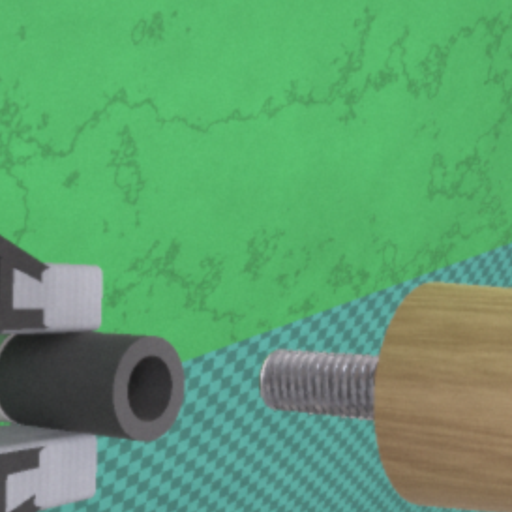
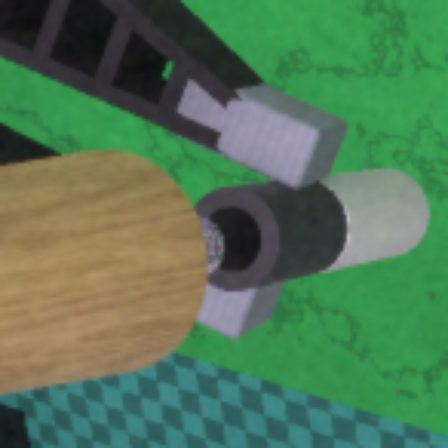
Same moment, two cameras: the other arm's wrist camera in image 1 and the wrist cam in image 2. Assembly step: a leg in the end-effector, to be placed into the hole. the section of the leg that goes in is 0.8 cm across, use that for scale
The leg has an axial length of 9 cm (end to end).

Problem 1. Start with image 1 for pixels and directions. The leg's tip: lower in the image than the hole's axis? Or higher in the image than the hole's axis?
Higher

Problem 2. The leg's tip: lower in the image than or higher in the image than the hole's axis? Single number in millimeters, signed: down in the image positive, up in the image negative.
-2.8

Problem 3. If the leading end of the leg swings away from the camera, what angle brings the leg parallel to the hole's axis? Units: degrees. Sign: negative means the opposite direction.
0.0

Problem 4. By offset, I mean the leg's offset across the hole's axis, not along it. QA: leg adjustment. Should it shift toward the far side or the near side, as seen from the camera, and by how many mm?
Near side, 3.4 mm

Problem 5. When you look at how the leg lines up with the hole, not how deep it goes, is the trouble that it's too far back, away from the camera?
Yes
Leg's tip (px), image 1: [275, 379]
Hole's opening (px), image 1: [150, 388]
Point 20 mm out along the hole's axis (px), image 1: [269, 400]
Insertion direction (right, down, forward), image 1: [-0.81, -0.01, 0.59]
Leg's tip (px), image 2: [197, 246]
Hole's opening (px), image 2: [231, 239]
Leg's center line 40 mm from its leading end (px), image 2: [25, 275]
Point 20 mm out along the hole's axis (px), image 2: [160, 251]
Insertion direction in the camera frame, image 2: [0.47, -0.04, 0.88]
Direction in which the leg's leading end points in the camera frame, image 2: [0.47, -0.04, 0.88]
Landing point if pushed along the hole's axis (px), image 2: [260, 235]
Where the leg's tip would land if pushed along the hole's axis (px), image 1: [168, 369]
